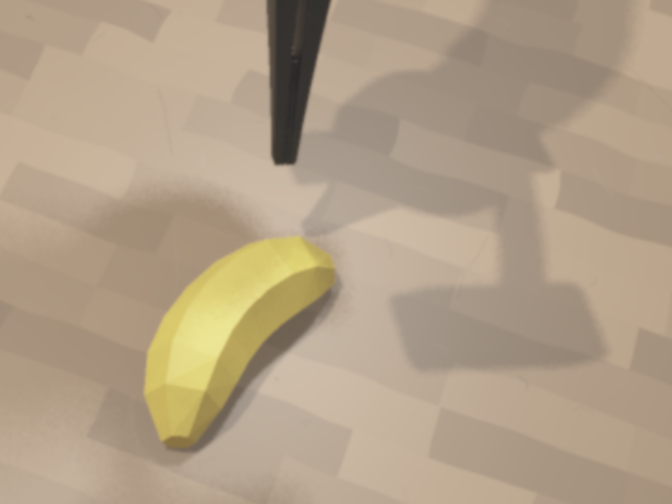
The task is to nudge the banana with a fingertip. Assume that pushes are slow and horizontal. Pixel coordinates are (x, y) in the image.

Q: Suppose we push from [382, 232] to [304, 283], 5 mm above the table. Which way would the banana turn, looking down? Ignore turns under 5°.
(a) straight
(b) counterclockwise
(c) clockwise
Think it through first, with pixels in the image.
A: In the image, it goes mostly left.
The center of mass is at [231, 320]. Projected to the push's height, it's at [229, 331].
The push's line passes through the center of mass.
Pushing left, through the center of mass, slides it with almost no turn.
Answer: a
